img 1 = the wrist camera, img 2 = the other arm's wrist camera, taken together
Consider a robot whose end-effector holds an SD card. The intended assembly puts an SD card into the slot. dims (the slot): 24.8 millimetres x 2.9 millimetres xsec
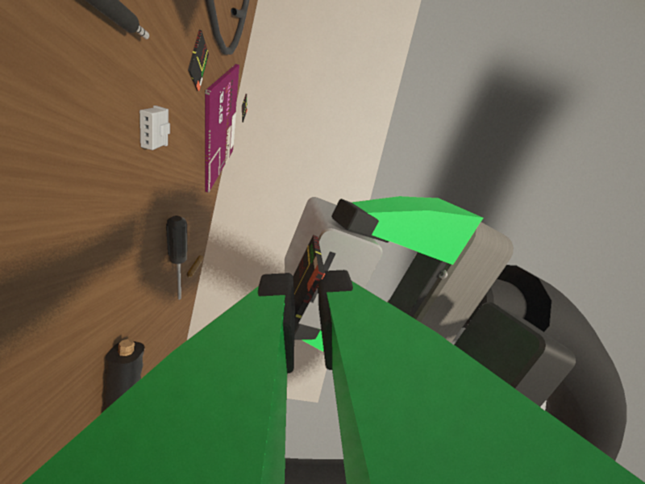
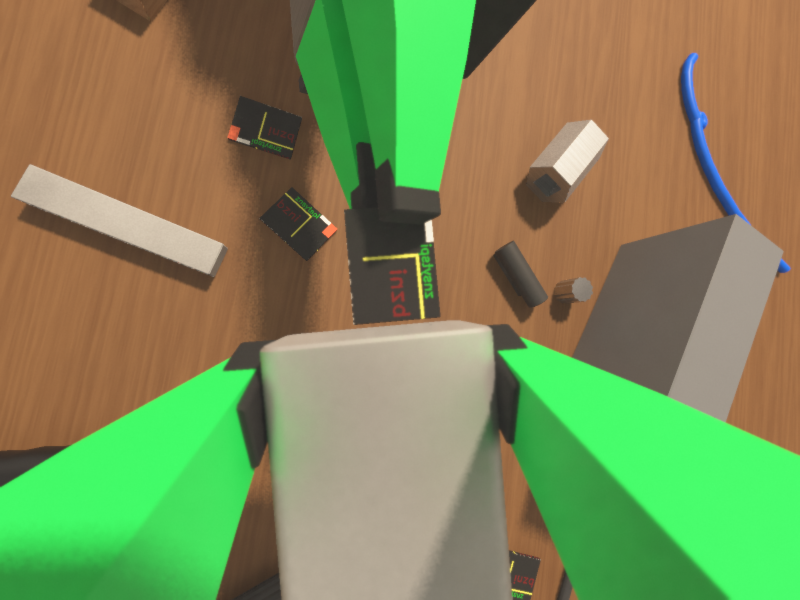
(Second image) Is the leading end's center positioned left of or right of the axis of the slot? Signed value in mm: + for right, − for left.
+4.0
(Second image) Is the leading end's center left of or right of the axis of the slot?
right
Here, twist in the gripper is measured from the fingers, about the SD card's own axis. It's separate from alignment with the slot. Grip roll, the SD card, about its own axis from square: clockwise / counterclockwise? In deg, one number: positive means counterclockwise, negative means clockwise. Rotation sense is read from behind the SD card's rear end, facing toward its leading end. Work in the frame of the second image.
-27.0
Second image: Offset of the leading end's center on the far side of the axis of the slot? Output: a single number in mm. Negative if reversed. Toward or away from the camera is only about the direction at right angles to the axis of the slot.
+10.6
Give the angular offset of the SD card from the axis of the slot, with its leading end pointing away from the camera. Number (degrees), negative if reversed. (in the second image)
-3.6
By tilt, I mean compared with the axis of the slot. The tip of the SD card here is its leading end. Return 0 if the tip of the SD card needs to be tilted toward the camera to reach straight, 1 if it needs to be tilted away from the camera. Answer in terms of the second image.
1
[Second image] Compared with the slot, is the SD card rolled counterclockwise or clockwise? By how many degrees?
clockwise, 3.0 deg
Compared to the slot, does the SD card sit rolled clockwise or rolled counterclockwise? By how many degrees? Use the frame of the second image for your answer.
clockwise, 3.0 deg
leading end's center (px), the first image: (302, 261)
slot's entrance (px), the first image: (321, 278)
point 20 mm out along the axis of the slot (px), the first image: (328, 305)
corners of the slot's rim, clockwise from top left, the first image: (329, 251), (336, 253), (313, 303), (307, 301)
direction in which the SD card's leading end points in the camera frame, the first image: [-0.08, -0.35, 0.93]
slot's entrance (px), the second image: (382, 328)
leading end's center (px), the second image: (397, 321)
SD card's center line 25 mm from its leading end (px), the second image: (389, 232)
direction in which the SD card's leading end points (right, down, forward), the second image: [0.09, 1.00, -0.05]
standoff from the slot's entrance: 0.8 mm
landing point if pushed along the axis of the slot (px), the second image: (397, 324)
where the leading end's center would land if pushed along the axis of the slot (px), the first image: (302, 260)
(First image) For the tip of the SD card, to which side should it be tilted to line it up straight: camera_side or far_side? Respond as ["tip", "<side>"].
["tip", "camera_side"]
